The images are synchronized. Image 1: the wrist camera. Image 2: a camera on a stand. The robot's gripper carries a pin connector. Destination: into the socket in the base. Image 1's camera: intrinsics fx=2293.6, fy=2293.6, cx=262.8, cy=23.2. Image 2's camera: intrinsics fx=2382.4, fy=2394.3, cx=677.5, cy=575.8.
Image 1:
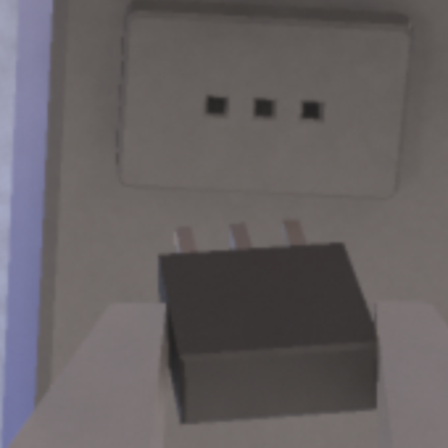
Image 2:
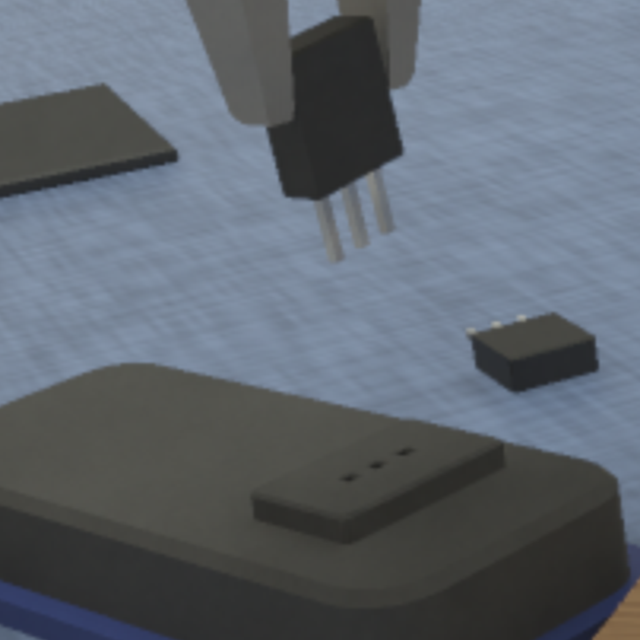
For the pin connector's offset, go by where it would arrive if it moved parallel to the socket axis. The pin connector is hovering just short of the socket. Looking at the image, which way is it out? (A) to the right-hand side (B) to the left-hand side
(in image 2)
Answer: A
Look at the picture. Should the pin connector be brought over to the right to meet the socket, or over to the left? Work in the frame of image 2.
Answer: left
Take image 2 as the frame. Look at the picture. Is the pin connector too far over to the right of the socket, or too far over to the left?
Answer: right
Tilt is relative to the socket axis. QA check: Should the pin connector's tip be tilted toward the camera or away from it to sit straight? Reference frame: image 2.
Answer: The tip should be tilted 3.4° toward the camera.
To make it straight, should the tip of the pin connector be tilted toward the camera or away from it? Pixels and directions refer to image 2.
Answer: The tip should be tilted 3.4° toward the camera.
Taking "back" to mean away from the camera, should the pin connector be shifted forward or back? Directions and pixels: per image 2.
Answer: forward
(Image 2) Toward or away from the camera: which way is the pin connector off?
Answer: Away from the camera
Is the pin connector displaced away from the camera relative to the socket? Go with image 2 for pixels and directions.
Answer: Yes
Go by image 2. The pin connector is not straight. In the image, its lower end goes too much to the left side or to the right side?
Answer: right
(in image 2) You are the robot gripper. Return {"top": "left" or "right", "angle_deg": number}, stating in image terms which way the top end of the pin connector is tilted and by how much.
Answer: {"top": "left", "angle_deg": 4.0}
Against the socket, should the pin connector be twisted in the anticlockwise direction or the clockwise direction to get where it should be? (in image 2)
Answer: clockwise
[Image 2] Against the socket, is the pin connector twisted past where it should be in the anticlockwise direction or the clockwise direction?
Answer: anticlockwise
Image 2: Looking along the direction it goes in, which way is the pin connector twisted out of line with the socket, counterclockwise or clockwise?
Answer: It's twisted 4.5° counterclockwise out of line.
